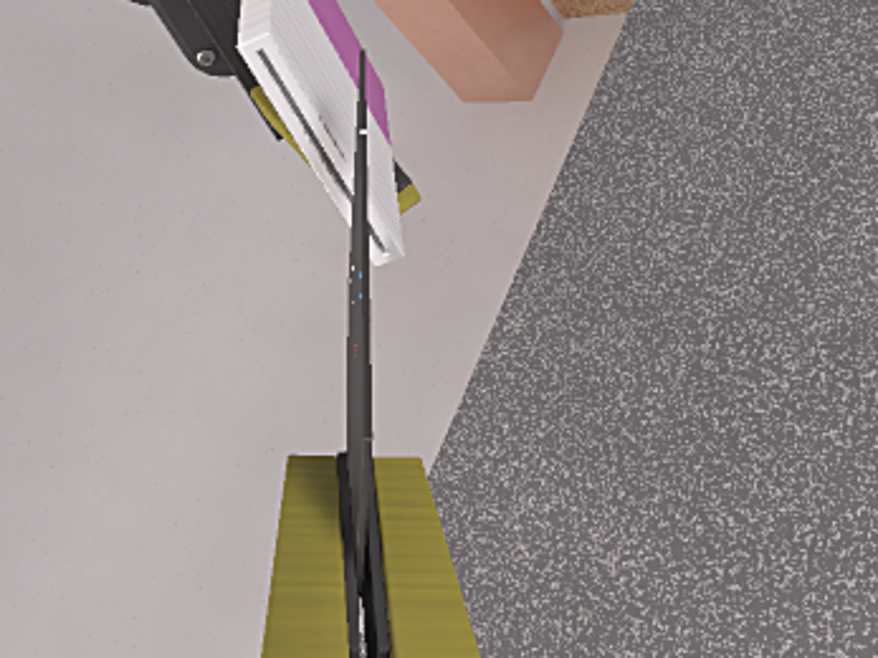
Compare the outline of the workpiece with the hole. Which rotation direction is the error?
Clockwise

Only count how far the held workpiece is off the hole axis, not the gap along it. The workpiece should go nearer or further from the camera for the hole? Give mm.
Nearer, 1.0 mm.

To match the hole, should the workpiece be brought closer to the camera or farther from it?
Closer

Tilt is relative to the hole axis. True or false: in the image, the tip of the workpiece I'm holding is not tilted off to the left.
True

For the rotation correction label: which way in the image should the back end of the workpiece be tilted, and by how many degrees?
Right, 2°

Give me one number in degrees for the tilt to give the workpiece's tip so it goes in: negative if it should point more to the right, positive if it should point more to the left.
+2°

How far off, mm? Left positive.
-5.2 mm

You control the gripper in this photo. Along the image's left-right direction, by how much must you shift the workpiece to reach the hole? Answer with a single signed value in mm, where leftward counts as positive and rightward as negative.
+5.2 mm

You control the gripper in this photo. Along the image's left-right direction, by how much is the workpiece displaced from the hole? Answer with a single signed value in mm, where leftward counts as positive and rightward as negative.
-5.2 mm

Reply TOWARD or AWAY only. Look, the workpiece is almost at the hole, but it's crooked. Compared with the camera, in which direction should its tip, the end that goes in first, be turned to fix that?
TOWARD
